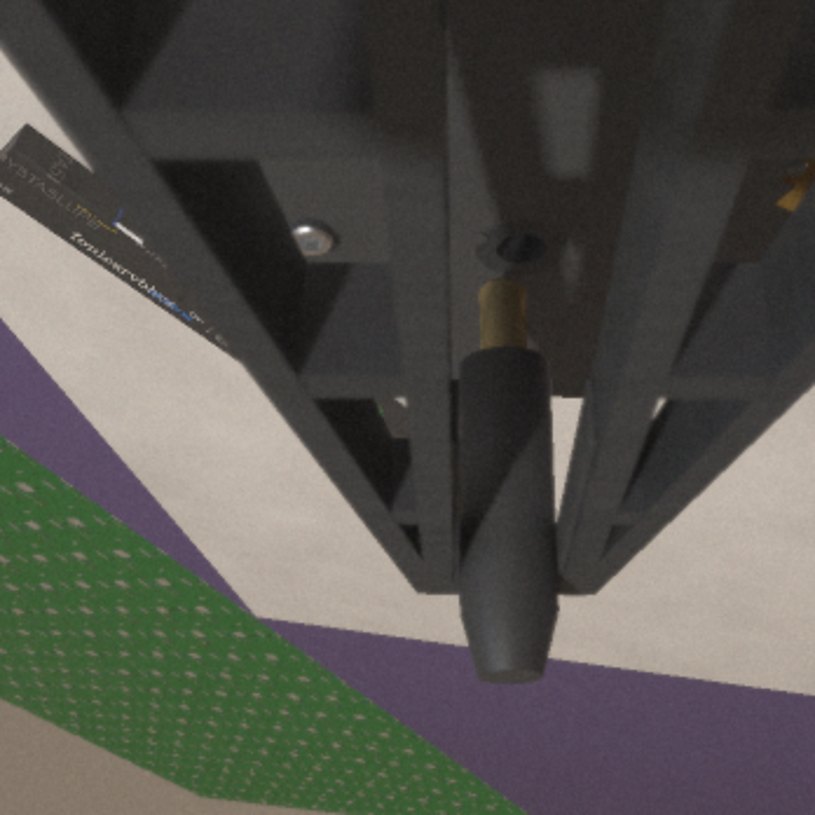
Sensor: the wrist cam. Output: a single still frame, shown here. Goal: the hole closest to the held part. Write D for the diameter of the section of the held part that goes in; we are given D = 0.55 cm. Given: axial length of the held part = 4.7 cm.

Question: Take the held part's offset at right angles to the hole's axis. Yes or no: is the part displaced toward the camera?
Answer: No
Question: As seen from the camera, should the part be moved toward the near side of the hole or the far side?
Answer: near
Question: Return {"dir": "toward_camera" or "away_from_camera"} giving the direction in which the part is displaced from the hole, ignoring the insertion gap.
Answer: {"dir": "away_from_camera"}
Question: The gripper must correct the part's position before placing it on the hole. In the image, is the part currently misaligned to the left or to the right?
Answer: To the left
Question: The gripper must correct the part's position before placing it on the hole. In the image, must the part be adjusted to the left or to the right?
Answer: To the right
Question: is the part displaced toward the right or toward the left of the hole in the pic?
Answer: toward the left
